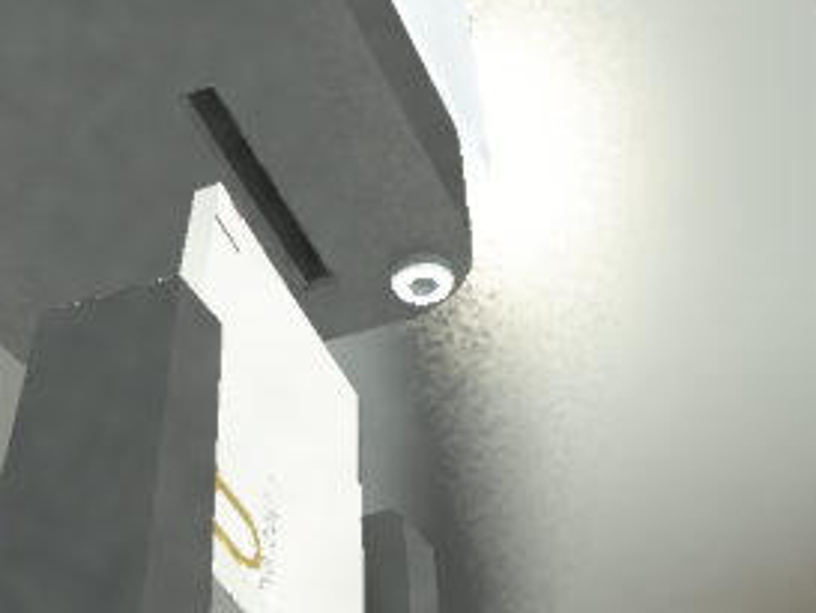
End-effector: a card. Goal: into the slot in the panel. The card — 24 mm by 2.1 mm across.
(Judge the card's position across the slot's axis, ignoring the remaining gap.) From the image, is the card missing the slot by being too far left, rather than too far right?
No

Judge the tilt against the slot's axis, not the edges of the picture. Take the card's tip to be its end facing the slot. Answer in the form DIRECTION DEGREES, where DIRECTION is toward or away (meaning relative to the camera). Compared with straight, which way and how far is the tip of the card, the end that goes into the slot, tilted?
away 10.9

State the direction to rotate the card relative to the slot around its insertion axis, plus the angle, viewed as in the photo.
clockwise, 3.0°

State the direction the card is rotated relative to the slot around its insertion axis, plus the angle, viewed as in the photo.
counterclockwise, 3.0°

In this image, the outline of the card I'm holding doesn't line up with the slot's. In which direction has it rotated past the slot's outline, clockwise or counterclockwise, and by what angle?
Counterclockwise, 3.0°.
